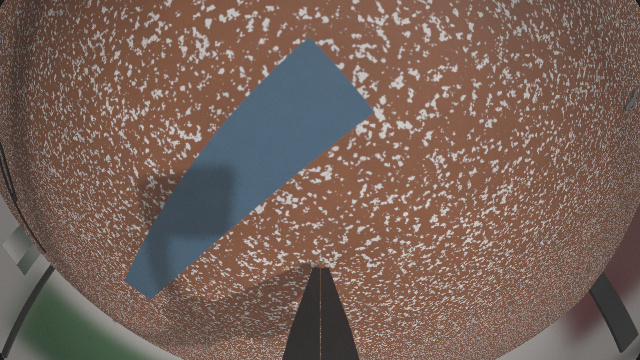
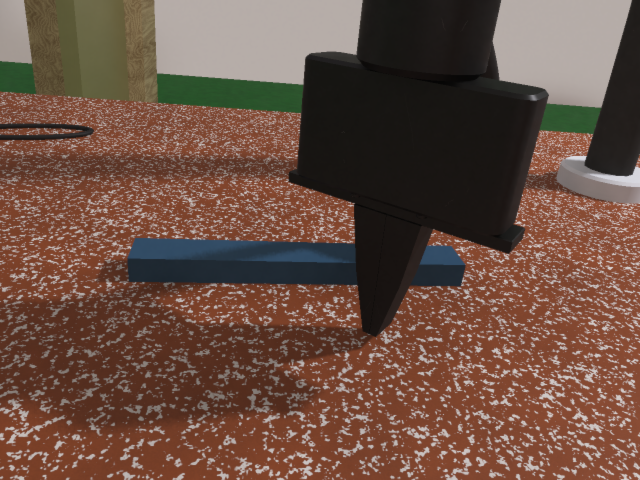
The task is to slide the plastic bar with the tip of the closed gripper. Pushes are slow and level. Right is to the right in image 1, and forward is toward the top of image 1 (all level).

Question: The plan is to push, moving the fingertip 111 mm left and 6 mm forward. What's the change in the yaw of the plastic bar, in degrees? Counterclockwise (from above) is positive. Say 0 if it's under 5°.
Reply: -16

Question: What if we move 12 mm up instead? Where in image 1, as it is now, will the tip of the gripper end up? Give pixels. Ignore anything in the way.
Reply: (320, 295)

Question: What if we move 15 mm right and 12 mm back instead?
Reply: (347, 286)
